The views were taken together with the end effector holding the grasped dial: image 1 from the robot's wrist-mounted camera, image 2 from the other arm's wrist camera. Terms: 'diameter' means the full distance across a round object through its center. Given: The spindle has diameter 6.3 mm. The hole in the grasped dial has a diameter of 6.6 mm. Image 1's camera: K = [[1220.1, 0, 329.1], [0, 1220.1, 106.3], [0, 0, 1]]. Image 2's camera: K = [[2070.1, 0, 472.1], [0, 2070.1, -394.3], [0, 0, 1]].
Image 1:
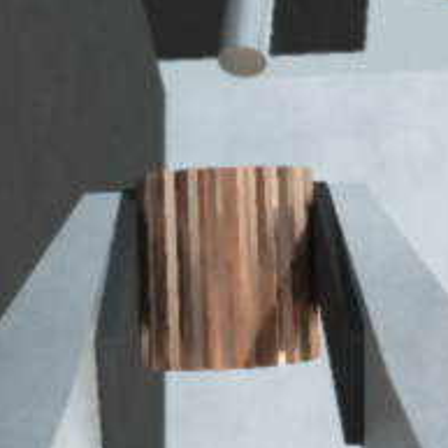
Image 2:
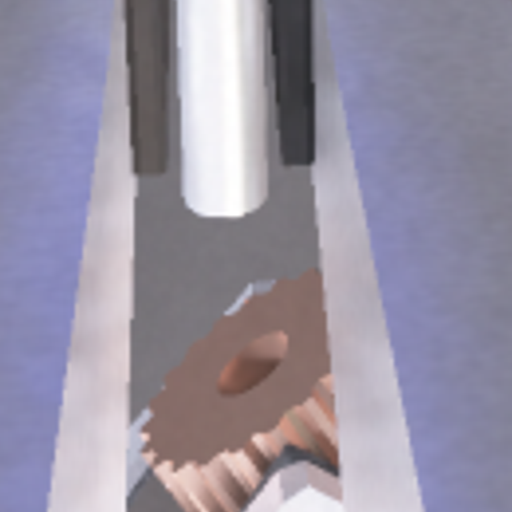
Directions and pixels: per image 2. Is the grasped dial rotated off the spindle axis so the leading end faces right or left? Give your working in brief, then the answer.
Leading end at (252, 364)
10 mm back along its center line: (321, 457)
If it were straight, that would be at (256, 472)
The difference has a component of 65.5 px right
At about 12.63 px/mm, that's 65.5 / 12.63 = 5.2 mm
Its tail end leans asin(5.2 / 10) = 31° that way, so its leading end points left
So: left
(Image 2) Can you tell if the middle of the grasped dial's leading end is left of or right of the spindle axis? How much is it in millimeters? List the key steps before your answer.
Leading end at (252, 364), spindle at (226, 194)
Gap along the axis ≈ 15.8 mm
Pushed straight on, it lands at (247, 185)
Its miss has a component of 21.7 px right
Scale that way ≈ 13.24 px/mm
Offset = 21.7 / 13.24 = 1.6 mm
So: right, 1.6 mm
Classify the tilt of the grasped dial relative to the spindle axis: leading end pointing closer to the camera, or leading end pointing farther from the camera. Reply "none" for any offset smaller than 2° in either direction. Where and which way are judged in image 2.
farther
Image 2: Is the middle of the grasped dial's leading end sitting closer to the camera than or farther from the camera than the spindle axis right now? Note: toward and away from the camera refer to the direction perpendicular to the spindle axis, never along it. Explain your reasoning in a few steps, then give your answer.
Image 2: leading end at (252, 364), spindle at (226, 194)
Image 1: leading end at (224, 172), spindle at (242, 62)
Let g be the gap along the axis, d the offset away from image 2's camera, and s the offset to the right in image 2
s ≈ 1.6 mm
In image 2 it looks 13.0 mm out along the axis: 0.85 g - 0.52 d = 13.0
In image 1 it looks -0.8 mm across the axis (right is positive): -0.99 d + 0.12 s = -0.8
Solving: g = 15.9 mm, d = 1.0 mm
So: farther
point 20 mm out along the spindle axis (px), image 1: (228, 194)
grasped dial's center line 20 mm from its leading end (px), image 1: (230, 341)
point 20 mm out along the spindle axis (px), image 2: (233, 419)
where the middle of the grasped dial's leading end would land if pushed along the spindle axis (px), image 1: (235, 69)
